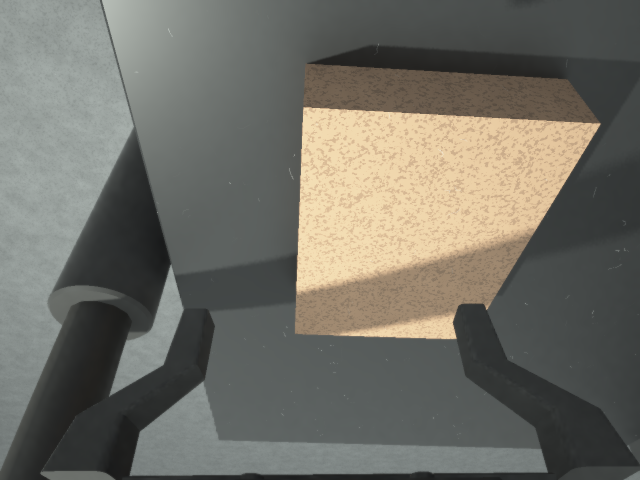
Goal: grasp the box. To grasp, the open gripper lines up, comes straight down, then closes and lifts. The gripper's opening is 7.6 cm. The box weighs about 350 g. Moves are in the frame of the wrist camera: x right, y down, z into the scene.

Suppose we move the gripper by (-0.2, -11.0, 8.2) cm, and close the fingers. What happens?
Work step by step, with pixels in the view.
Open fingertips: (248, 68) and (401, 63)
Their height above the table: 2.4 cm
Way in: clear.
Between the pads: nothing. They close 0.4 cm to the side of it.
Answer: The fingers miss it, and close on air.
